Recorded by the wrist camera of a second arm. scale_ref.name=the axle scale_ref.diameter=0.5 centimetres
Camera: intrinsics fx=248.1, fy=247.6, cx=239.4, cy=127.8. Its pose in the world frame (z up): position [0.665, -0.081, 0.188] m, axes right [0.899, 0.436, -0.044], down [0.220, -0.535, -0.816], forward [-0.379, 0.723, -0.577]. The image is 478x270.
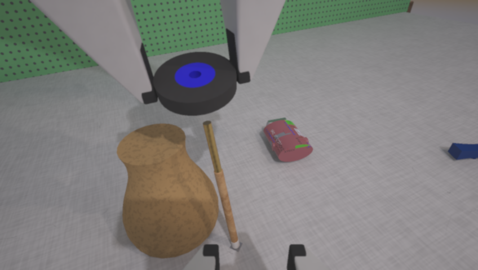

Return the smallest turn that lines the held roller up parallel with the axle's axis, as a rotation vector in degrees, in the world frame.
[-12, -13, -1]
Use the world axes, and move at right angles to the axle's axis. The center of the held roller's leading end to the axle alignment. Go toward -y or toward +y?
-y
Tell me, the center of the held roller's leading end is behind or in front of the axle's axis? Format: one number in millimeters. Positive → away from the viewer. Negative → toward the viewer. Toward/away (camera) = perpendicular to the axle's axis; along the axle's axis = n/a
3.3
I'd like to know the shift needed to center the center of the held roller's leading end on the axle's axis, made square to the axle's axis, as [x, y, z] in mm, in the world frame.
[2.5, -2.2, 0.2]
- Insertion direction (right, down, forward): [0.13, 0.83, 0.54]
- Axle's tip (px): (206, 122)
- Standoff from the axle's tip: 20.3 mm
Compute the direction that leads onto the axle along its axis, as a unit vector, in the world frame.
[0.09, 0.00, -1.00]
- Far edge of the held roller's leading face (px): (193, 66)
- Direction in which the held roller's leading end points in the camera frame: [0.02, 0.65, 0.76]
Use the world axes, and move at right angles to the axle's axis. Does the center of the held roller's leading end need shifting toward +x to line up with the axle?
Yes
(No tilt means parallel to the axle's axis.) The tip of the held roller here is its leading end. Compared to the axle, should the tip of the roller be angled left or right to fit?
Right.
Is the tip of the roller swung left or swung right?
It's swung left.
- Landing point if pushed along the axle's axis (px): (205, 120)
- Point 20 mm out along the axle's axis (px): (199, 91)
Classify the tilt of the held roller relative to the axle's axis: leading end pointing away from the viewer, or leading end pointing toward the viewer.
Away
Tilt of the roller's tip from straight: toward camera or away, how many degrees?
Away, 17°
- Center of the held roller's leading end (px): (197, 88)
